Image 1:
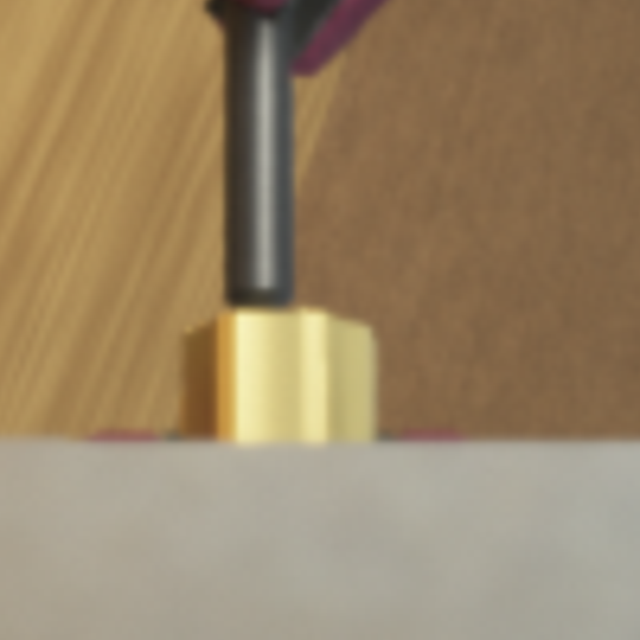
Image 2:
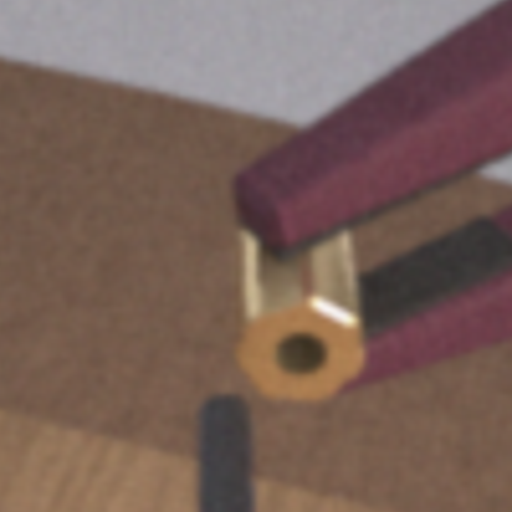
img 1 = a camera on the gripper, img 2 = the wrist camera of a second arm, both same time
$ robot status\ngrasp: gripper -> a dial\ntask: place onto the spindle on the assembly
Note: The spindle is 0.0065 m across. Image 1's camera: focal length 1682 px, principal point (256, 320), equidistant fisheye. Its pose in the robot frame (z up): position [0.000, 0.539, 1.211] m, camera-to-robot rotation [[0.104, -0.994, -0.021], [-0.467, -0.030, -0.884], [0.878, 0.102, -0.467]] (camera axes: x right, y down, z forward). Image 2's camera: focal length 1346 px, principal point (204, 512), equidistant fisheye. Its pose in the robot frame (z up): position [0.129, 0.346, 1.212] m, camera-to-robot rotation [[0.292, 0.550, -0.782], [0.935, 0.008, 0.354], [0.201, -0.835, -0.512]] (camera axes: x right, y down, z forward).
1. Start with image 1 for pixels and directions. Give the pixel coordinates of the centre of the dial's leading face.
(277, 337)
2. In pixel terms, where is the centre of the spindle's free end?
(258, 314)
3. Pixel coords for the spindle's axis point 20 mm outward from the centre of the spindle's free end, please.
(257, 533)
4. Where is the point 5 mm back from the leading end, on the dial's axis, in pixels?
(277, 394)
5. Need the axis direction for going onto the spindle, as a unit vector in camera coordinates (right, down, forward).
[0.00, -0.95, 0.31]
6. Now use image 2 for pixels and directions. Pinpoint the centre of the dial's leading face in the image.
(300, 354)
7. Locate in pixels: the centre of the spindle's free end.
(224, 405)
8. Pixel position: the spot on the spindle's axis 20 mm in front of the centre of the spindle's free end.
(222, 305)
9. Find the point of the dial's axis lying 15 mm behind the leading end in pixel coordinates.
(294, 281)
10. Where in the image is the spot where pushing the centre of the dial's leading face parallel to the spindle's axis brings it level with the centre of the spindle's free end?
(302, 381)
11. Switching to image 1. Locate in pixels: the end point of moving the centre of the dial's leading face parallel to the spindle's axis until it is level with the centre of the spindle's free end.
(277, 279)
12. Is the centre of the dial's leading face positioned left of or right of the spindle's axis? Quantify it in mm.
right, 1.7 mm
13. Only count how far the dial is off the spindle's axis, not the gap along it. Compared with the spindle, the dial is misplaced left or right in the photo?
Right
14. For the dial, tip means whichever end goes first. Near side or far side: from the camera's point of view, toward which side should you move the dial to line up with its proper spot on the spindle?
Far side
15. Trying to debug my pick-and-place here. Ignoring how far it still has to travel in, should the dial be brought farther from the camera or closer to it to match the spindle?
Farther
